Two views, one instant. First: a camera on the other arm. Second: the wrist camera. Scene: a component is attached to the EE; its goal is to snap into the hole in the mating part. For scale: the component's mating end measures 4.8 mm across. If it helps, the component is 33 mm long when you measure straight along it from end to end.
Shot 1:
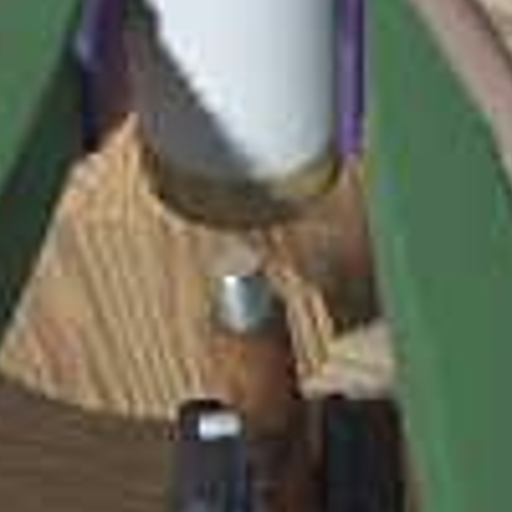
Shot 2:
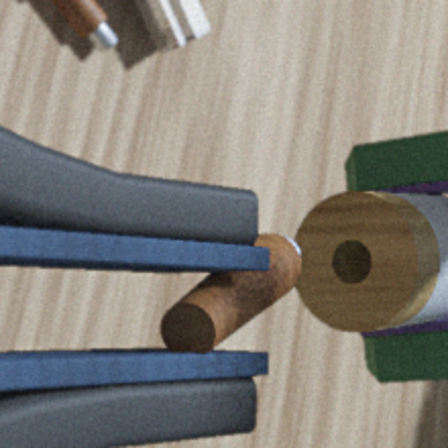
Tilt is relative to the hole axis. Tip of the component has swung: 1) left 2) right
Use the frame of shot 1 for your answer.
1

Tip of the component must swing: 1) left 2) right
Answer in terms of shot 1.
2

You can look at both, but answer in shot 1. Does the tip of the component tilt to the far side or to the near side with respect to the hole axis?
Far side

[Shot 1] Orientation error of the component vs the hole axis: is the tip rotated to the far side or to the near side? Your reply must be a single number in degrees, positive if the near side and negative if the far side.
-18

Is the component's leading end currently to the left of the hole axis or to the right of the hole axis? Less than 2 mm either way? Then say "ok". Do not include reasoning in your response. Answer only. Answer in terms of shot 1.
ok

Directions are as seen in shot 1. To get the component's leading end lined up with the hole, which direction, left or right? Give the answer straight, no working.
Right
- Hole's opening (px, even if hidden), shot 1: (242, 150)
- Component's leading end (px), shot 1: (235, 264)
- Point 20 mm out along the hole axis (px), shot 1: (247, 297)
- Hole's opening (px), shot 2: (351, 262)
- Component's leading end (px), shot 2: (280, 256)
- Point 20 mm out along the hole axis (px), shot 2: (262, 266)
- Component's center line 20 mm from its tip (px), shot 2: (231, 295)
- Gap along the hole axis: 16 mm
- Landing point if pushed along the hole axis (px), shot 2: (348, 253)
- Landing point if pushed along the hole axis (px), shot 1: (230, 147)

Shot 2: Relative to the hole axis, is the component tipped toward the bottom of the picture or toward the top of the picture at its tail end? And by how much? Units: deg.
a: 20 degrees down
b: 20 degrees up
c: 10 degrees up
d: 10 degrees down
d

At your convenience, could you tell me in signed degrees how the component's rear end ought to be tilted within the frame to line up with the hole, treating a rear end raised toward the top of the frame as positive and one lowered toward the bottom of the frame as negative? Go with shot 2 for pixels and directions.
+10°
